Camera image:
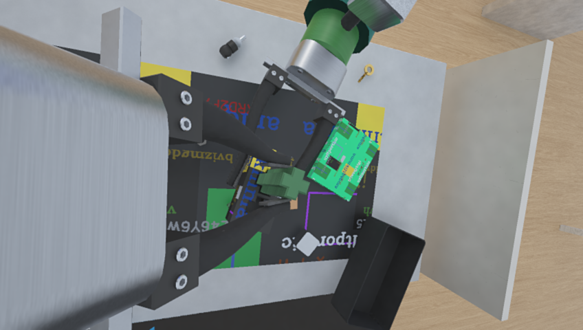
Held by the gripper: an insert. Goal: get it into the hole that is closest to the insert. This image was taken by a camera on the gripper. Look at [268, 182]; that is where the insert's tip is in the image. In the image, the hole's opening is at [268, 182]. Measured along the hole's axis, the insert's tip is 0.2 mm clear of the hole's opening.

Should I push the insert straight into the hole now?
Yes. It's lined up and straight, so push it straight in.
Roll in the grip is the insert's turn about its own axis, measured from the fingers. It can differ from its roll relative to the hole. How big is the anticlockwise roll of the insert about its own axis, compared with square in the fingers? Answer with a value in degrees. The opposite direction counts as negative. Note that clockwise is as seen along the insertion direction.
-19
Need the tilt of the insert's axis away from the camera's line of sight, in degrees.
17
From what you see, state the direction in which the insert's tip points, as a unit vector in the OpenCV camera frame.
[-0.38, 0.03, 0.92]
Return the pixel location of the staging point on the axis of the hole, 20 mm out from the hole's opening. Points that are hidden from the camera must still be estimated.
[275, 183]
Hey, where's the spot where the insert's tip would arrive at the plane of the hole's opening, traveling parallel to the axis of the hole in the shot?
[268, 182]
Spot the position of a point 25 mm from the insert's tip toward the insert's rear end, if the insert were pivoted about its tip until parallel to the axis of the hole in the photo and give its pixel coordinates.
[277, 183]
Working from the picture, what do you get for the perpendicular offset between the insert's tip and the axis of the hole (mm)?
0.3
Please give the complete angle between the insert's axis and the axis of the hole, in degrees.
0
